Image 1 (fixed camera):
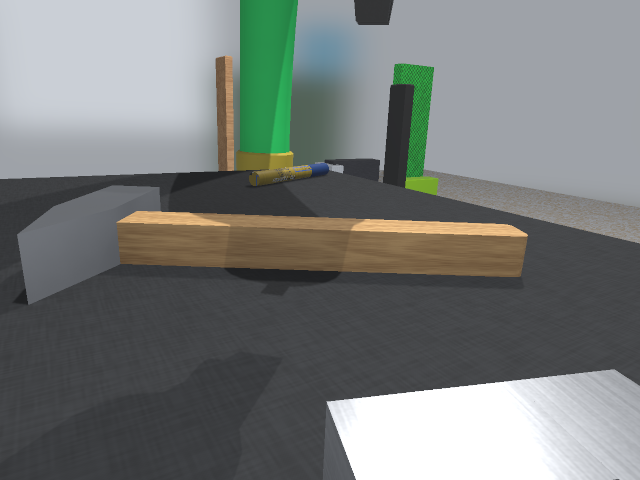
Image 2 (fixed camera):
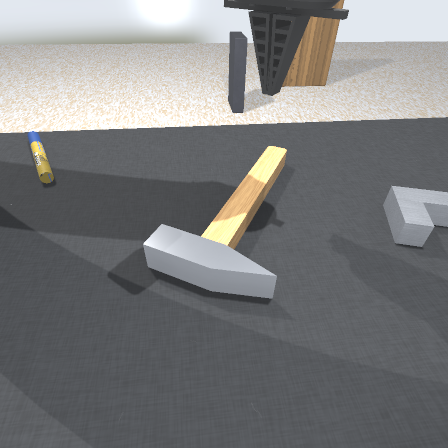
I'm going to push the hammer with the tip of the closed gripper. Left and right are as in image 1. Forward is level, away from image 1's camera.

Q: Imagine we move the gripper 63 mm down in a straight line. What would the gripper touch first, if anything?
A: Nothing
